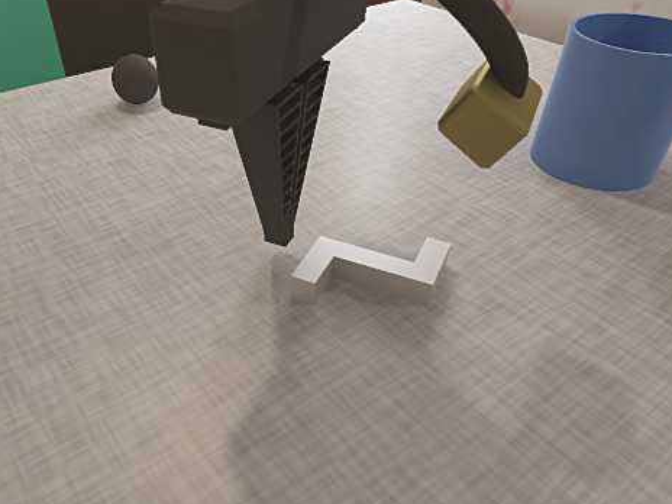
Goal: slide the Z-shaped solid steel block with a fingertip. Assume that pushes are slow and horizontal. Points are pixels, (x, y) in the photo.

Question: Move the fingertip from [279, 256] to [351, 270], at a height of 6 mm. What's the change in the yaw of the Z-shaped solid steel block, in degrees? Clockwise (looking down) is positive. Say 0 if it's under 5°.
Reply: 0

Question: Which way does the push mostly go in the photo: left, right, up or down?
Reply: right
